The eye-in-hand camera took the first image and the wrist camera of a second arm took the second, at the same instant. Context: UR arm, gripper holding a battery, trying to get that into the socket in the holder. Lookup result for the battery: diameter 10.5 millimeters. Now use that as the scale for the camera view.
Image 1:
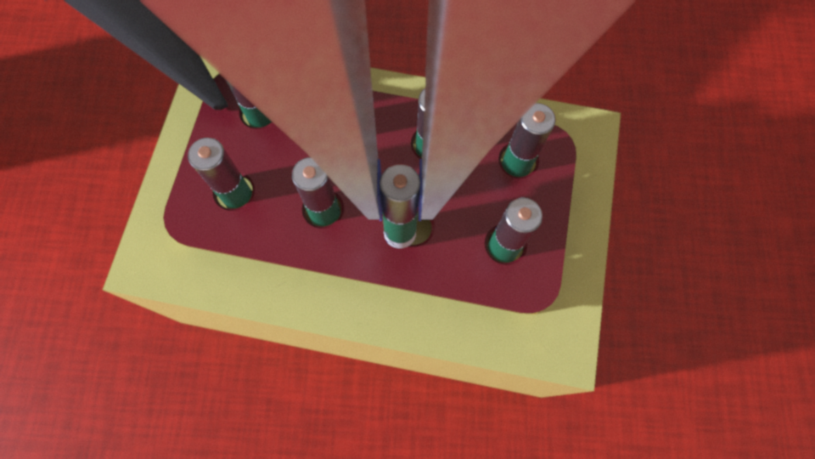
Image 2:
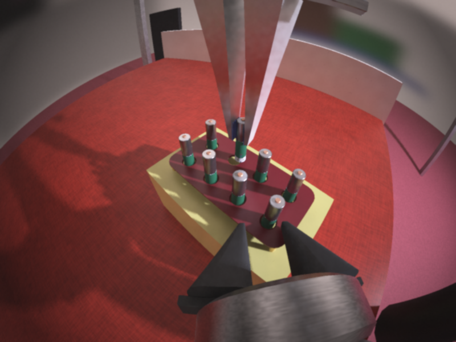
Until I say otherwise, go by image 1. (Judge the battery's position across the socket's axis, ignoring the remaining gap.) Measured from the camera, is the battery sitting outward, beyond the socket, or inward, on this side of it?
Inward
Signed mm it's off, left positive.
4.5 mm
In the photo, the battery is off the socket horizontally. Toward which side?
The left side
